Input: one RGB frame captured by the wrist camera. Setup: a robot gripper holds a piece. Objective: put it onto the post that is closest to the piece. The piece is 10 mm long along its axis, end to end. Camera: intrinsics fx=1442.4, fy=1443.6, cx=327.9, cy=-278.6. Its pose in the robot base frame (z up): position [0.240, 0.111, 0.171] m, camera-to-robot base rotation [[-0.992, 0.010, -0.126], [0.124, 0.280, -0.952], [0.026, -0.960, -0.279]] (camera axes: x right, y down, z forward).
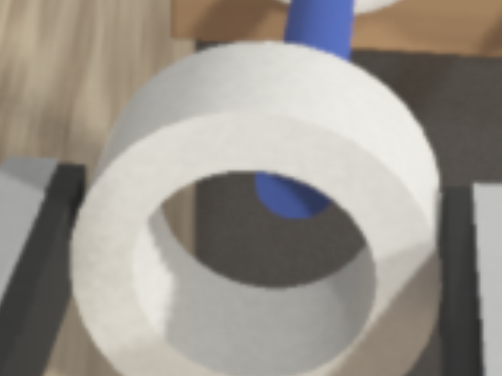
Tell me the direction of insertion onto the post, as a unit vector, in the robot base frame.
[-0.19, -0.98, 0.00]
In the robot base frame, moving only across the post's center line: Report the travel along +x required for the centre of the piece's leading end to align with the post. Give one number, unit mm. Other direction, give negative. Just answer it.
-1.9
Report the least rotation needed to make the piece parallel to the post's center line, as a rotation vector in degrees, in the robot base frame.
[0, 0, 0]
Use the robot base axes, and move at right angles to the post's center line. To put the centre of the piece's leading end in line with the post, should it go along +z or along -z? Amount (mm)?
0.1 mm -z
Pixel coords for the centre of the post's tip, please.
(295, 183)
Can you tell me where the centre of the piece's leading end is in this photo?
(269, 193)
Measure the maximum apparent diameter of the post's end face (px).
81
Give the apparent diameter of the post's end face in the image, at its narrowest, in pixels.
70
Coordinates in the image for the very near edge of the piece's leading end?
(293, 42)
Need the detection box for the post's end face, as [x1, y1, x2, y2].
[256, 148, 336, 218]
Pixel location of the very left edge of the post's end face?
(256, 177)
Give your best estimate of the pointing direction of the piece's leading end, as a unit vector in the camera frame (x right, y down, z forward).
[0.06, -0.28, 0.96]
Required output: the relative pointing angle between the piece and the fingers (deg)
0
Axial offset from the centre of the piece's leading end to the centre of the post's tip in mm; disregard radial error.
1.6 mm
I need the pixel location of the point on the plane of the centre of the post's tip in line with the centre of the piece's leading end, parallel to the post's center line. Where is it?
(271, 181)
